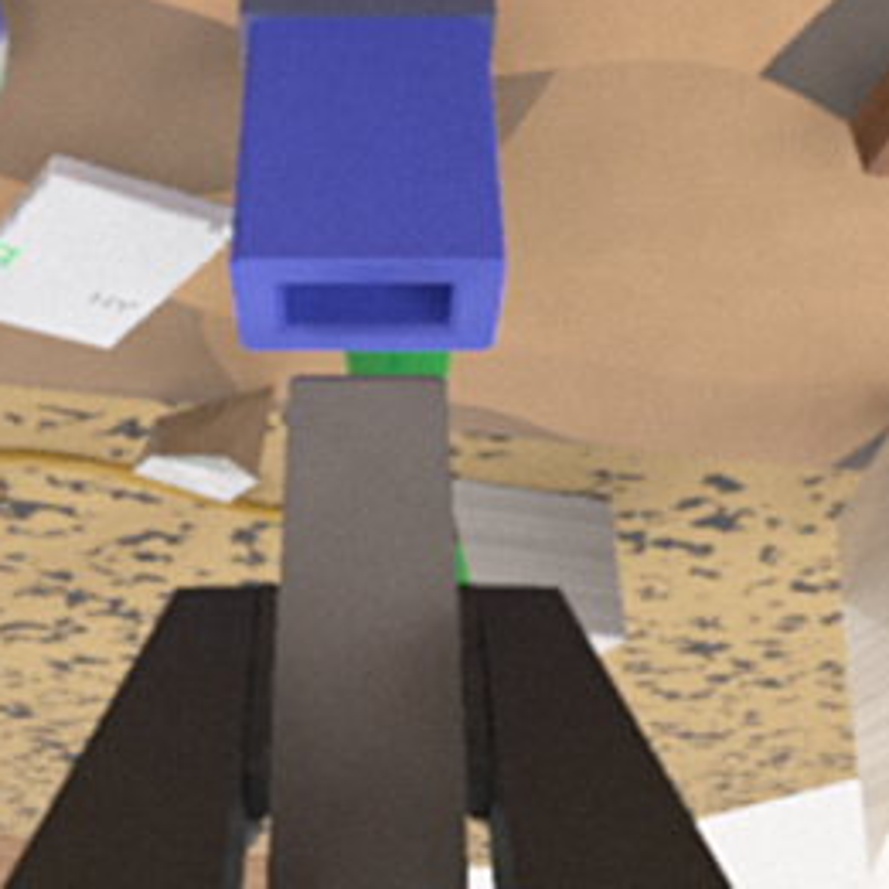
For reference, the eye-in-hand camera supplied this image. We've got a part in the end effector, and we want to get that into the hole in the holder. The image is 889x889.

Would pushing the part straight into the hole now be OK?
Yes. It's lined up and straight, so guide it straight in.

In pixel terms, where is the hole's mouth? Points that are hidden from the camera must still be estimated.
(367, 309)

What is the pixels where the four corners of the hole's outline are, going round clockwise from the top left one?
(280, 286), (454, 286), (449, 331), (285, 331)

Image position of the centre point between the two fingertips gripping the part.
(367, 606)

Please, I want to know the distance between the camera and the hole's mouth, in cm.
15.4 cm

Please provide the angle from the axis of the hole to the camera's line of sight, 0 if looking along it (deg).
64 deg

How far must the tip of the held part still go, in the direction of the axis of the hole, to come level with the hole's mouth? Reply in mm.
8.9 mm

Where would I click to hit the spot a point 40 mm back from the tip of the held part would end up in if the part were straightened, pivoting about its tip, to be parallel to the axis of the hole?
(367, 844)

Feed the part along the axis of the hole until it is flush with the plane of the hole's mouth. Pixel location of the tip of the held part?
(367, 309)
